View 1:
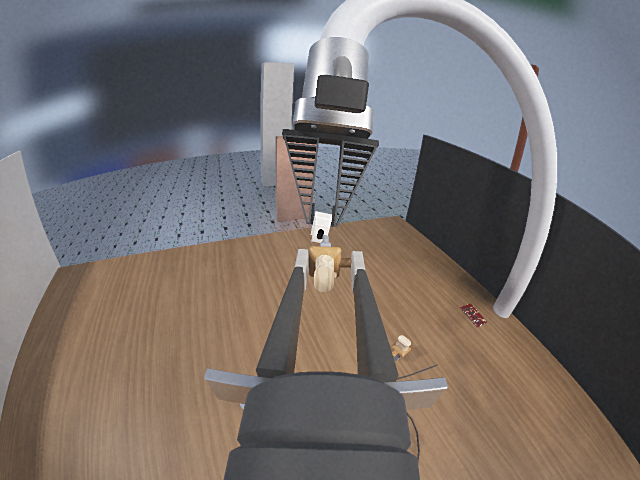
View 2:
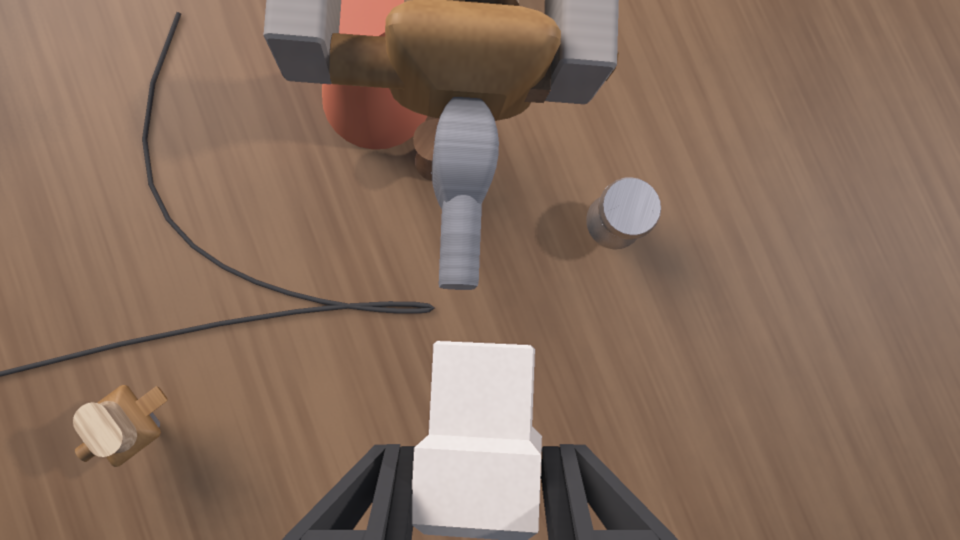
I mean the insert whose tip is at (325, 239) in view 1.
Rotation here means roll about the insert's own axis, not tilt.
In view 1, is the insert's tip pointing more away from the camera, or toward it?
away
